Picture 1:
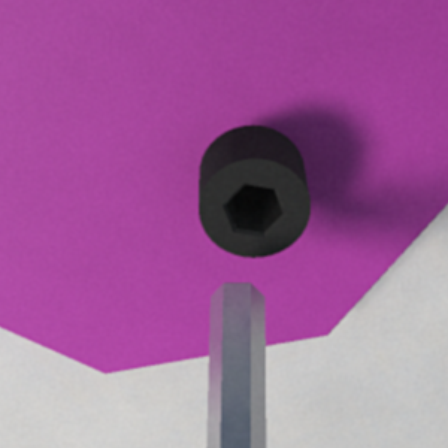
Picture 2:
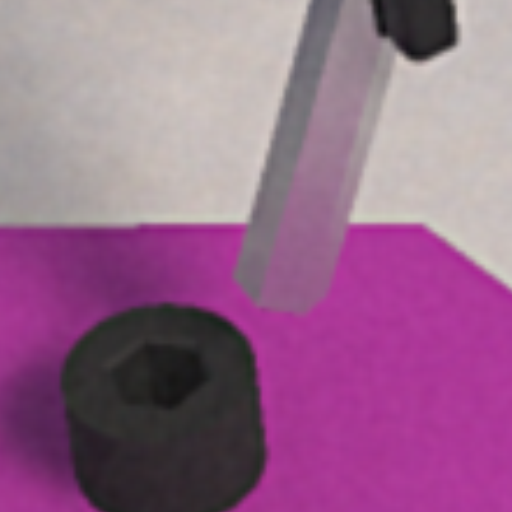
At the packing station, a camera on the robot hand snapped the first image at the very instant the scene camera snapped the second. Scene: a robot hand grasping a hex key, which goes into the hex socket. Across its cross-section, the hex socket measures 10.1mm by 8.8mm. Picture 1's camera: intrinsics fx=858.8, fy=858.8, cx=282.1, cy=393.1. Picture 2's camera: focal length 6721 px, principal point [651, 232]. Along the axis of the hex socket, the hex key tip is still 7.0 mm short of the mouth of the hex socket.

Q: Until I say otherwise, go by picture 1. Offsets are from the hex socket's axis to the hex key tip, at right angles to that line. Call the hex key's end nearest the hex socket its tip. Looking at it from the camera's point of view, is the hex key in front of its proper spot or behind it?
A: behind
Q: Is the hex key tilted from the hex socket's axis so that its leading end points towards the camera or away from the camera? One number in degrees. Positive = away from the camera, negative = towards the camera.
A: -19
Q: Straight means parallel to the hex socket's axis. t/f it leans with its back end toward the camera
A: false
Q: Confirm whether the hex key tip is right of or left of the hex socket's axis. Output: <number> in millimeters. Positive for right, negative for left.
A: -3.8
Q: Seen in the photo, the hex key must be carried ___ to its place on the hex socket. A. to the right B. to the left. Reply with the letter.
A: A
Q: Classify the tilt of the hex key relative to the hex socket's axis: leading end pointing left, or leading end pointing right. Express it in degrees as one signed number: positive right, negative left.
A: 3
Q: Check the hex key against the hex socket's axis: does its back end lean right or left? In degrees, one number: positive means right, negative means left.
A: -3
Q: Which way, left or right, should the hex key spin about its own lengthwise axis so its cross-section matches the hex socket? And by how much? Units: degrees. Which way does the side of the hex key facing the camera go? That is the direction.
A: Right, 12°
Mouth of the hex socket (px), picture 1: [254, 210]
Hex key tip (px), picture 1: [237, 294]
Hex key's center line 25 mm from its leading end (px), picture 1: [236, 421]
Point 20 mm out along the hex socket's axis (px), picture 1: [259, 277]
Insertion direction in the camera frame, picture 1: [-0.06, -0.68, 0.73]
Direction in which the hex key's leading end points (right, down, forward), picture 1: [-0.02, -0.88, 0.47]
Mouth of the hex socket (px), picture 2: [158, 371]
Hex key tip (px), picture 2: [279, 290]
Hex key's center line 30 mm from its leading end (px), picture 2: [348, 44]
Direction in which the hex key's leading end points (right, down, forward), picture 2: [-0.25, 0.79, 0.55]
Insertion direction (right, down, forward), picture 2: [0.05, 0.72, 0.69]
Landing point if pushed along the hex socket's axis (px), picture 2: [285, 340]
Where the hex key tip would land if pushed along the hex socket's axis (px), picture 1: [236, 271]
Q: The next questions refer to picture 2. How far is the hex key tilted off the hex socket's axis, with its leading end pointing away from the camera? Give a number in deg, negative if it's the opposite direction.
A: -6
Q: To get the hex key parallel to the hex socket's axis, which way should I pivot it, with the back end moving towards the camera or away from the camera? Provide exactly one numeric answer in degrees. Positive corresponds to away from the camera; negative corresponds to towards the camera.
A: -6
